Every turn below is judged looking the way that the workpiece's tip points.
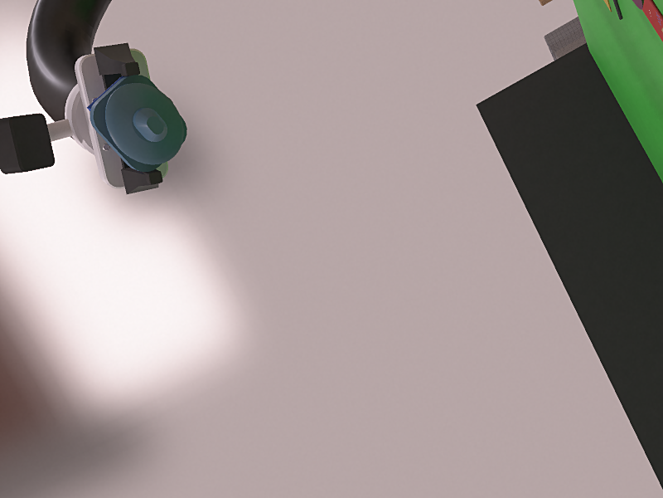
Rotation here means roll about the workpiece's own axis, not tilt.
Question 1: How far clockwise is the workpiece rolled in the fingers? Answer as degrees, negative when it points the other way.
+30
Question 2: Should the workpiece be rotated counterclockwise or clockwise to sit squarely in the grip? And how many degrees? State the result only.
30 deg counterclockwise
